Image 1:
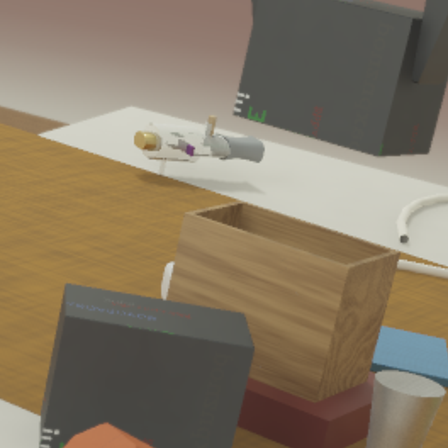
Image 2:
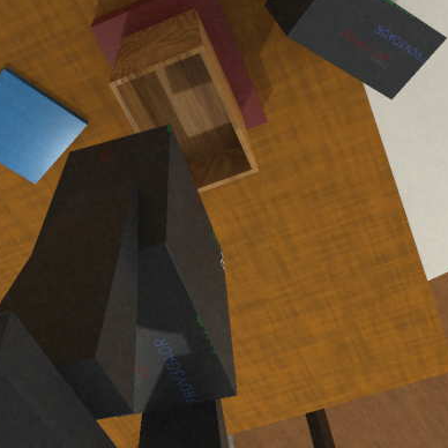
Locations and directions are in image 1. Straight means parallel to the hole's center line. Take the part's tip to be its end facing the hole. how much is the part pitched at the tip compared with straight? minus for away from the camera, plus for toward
+3°
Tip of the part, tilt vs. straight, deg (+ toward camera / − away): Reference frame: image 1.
3°
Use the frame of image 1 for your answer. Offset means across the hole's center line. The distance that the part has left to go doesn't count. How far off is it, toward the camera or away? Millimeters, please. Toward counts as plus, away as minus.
-14.8 mm
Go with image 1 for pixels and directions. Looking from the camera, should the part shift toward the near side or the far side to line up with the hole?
Near side
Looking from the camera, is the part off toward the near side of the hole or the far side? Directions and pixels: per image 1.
Far side
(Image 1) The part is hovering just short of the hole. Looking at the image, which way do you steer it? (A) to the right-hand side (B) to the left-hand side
B
